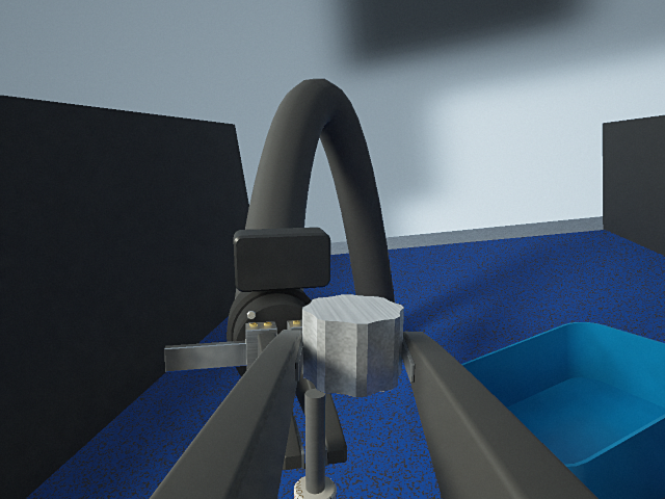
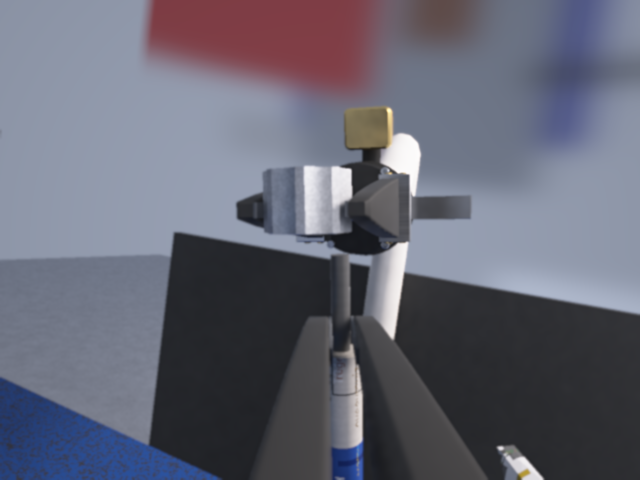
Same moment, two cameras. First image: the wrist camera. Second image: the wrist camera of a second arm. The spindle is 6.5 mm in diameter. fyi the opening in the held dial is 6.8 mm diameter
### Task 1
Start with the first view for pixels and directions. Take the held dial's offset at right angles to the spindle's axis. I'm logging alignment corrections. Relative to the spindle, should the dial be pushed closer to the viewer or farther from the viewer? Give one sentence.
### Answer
It should be pushed farther from the viewer.

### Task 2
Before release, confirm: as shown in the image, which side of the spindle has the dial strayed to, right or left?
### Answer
Right
